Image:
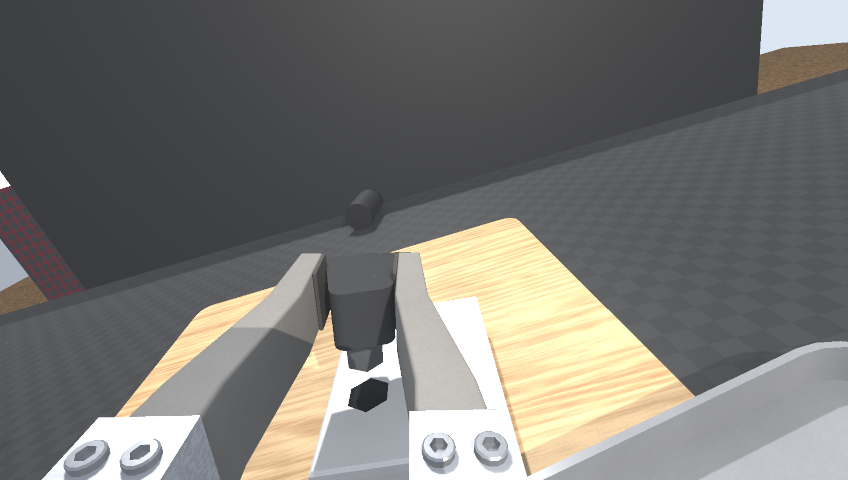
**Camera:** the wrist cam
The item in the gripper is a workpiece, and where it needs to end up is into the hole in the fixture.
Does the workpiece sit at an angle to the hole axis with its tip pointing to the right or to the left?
left
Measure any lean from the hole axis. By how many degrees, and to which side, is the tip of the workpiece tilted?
10° to the left
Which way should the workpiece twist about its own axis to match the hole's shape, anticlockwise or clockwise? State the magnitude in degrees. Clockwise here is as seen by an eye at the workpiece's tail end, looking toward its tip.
14 deg clockwise
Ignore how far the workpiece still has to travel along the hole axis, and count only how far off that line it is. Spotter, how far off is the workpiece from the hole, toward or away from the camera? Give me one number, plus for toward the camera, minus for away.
-8 mm
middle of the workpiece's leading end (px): [365, 359]
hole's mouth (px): [368, 394]
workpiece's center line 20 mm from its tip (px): [361, 313]
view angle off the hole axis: 48 deg
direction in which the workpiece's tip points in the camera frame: [0.00, 0.92, 0.40]
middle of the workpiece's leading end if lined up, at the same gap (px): [362, 375]
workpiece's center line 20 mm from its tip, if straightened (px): [351, 314]
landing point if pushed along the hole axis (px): [370, 377]
